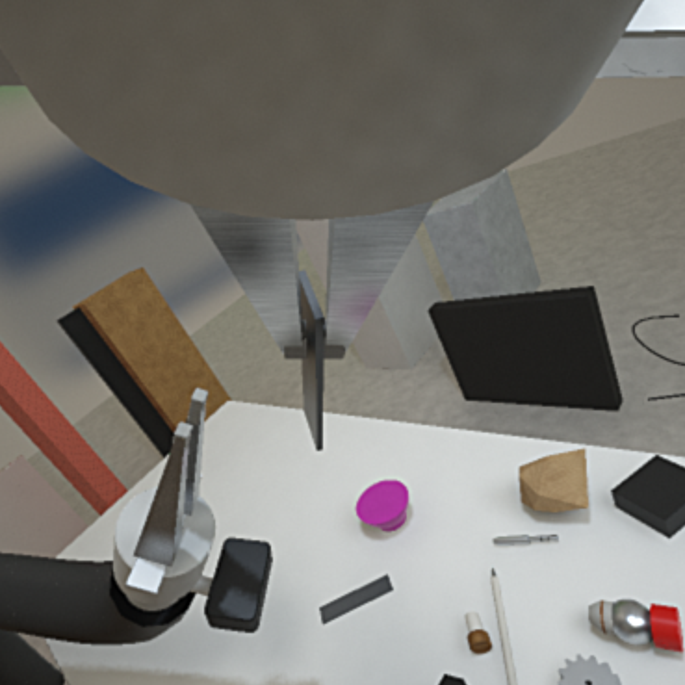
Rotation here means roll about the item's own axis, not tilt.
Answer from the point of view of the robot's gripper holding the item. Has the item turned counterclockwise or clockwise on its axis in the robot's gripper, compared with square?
counterclockwise
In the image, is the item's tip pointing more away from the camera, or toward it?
away
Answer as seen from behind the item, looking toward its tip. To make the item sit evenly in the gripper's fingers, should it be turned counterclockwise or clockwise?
clockwise
